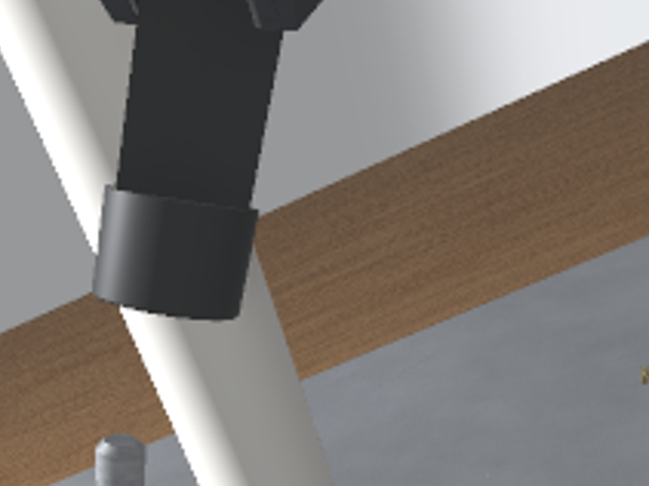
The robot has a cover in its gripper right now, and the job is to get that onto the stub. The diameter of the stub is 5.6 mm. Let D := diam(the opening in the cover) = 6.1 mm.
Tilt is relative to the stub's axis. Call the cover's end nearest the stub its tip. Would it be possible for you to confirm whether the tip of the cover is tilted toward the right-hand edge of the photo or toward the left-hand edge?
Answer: It is tilted toward the left-hand edge.

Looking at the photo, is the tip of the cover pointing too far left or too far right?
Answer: It's pointing too far left.

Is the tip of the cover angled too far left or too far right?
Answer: Too far left

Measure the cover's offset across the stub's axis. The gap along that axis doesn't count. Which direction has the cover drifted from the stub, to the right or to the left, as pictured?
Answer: It has drifted to the right.

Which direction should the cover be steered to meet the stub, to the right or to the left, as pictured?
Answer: It should be steered to the left.

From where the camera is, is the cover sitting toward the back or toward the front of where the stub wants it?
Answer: back

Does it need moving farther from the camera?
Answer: No.

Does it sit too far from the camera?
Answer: Yes.

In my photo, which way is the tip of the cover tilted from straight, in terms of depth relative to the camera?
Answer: Toward the camera

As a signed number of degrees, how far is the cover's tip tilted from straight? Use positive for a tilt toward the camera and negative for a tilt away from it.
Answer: +6.7°
